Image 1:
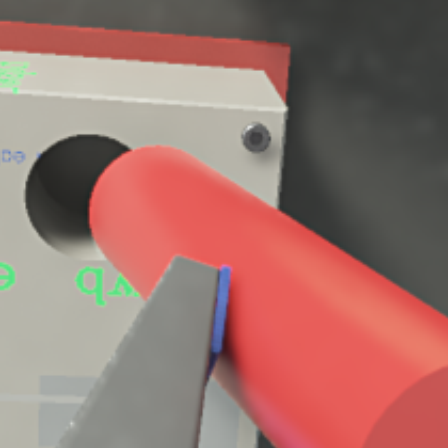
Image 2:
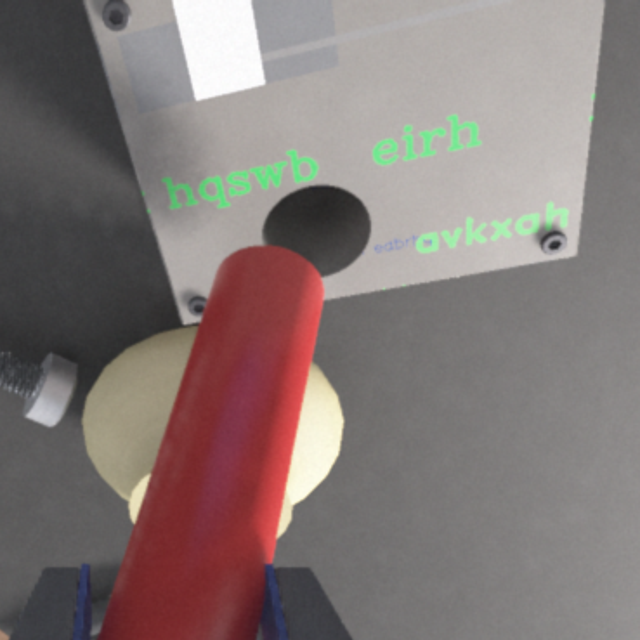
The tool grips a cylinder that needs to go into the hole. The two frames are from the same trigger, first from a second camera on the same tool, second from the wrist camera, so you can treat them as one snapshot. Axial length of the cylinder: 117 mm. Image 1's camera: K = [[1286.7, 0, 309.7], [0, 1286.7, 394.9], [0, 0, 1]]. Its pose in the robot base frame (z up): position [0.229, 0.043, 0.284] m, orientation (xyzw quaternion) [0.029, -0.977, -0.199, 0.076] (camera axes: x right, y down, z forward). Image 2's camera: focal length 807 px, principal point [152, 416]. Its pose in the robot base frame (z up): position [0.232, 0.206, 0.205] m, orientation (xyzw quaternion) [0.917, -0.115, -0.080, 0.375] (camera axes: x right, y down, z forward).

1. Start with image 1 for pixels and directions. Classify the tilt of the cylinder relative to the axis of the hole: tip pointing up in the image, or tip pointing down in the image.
down
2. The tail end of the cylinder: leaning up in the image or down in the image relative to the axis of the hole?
up
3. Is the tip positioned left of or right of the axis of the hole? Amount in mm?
right, 11.6 mm
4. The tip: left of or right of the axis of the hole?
right
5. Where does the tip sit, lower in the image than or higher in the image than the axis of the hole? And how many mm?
higher, 0.8 mm
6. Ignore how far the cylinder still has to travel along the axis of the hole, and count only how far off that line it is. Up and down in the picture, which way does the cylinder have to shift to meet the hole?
Down
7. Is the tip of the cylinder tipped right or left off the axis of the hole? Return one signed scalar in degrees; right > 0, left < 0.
-13
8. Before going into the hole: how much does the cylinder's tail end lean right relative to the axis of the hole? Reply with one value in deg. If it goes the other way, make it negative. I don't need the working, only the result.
13
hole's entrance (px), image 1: [90, 198]
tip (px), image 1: [156, 212]
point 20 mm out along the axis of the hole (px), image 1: [88, 228]
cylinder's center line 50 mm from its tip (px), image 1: [245, 289]
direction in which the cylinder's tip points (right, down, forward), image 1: [-0.36, -0.34, 0.87]
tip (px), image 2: [268, 289]
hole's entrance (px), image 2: [315, 233]
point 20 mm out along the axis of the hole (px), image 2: [324, 287]
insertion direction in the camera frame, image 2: [0.06, -0.71, 0.71]
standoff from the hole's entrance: 14.7 mm
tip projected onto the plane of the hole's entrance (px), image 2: [265, 250]
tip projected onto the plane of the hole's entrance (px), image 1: [153, 192]
